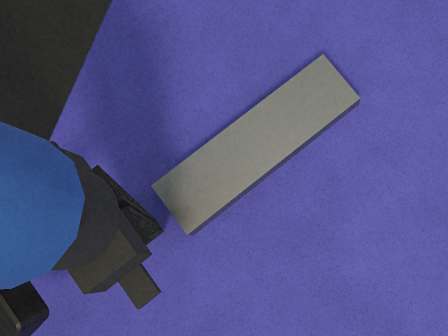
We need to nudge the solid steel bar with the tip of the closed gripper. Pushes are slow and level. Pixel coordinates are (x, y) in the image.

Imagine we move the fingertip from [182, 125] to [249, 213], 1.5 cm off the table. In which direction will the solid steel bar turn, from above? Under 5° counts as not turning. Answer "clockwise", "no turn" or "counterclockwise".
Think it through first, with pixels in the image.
In the image, it goes mostly down.
The center of mass is at [259, 143].
The push's line passes left of the center of mass.
Pushing down, left of the center of mass, turns it counterclockwise.
Answer: counterclockwise
